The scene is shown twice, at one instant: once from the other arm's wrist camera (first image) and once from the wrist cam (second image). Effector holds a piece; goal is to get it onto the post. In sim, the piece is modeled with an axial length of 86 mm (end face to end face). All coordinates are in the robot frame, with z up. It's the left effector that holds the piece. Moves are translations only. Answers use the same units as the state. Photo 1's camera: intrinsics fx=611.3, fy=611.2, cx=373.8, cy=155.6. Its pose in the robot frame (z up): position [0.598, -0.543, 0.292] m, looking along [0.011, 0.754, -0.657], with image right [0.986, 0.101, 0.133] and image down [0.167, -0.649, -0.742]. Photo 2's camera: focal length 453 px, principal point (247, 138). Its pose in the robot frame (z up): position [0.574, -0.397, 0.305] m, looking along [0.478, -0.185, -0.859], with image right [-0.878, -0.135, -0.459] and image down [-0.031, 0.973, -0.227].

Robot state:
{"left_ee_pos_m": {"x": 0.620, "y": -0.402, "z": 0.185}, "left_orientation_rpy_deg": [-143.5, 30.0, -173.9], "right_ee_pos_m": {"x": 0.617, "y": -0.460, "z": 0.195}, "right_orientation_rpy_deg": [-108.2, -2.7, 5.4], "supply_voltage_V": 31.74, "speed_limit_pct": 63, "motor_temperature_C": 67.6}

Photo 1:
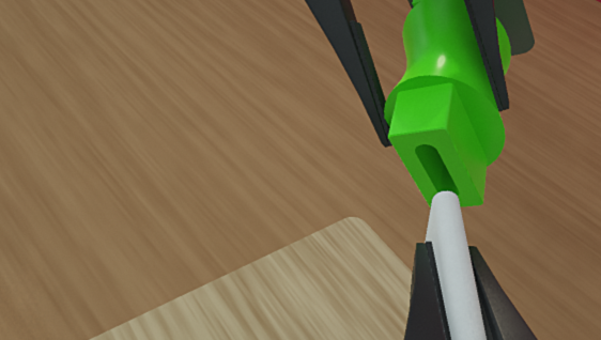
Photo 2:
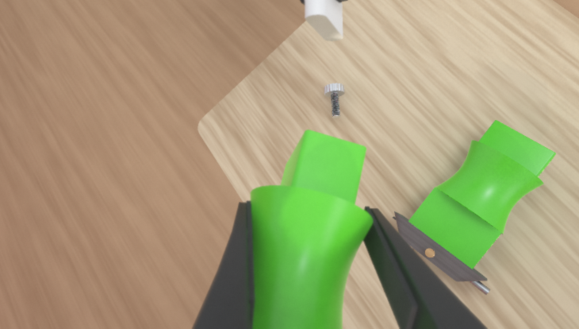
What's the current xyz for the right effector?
{"x": 0.617, "y": -0.460, "z": 0.195}
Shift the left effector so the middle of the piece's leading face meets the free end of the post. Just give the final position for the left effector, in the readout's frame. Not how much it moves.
{"x": 0.619, "y": -0.436, "z": 0.197}
